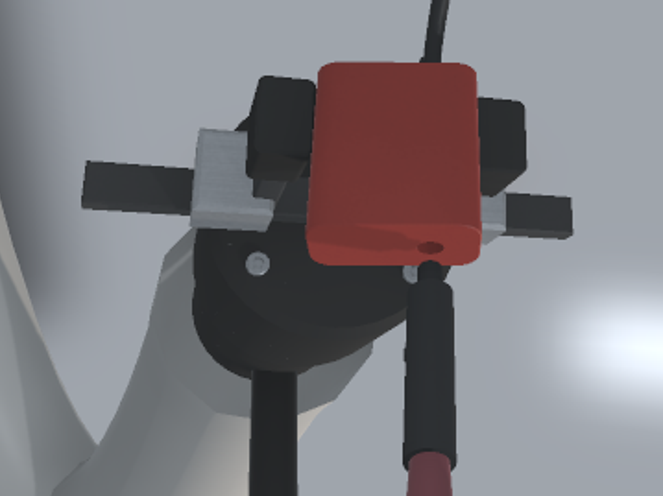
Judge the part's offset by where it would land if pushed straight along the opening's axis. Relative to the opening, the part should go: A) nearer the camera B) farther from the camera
B
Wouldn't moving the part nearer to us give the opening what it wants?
No
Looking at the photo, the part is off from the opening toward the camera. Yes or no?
Yes
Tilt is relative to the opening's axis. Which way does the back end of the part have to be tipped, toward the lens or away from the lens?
Away from the lens
